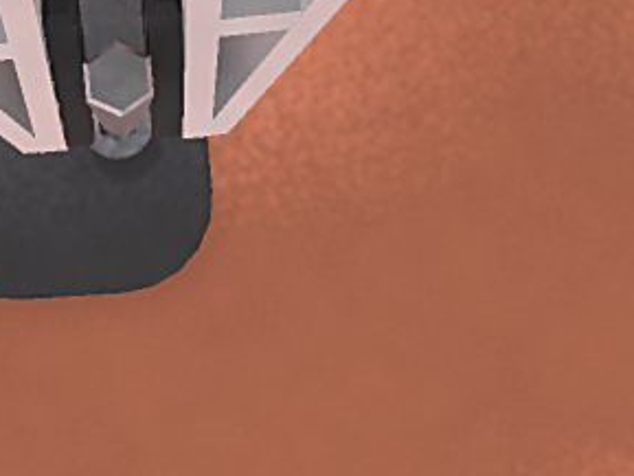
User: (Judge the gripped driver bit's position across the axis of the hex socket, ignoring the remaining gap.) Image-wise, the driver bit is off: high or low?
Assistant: Low

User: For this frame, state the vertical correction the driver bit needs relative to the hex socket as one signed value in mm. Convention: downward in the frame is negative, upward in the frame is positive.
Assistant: +0.7 mm

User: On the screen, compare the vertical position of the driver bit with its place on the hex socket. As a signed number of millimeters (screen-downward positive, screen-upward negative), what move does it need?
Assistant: -0.7 mm

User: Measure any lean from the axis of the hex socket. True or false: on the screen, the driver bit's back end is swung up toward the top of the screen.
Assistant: False
